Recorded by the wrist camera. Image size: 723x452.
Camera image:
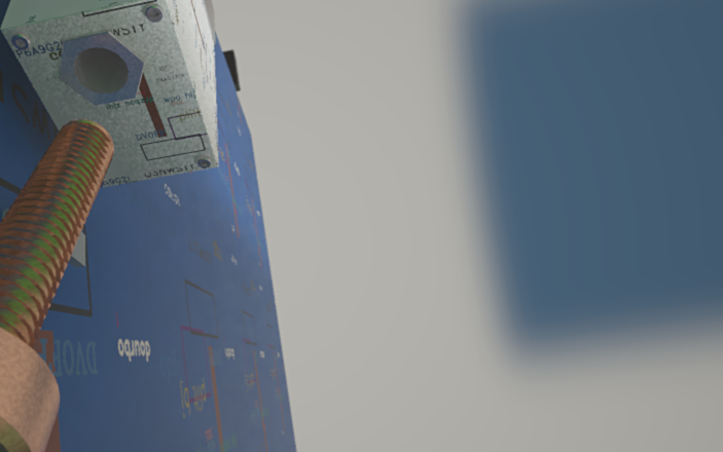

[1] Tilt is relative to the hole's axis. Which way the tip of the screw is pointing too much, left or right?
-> It points too much to the right.
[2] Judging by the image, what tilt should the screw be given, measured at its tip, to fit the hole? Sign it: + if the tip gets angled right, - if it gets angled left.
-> -8°
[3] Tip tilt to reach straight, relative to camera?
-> 16° toward the camera.
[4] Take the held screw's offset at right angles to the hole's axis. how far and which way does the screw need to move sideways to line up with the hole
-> 1.0 mm right
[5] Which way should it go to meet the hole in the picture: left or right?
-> Right
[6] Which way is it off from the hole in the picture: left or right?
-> Left
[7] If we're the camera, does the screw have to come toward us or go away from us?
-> toward us
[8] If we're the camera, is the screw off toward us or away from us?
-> away from us
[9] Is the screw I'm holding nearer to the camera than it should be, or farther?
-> It's farther than it should be.
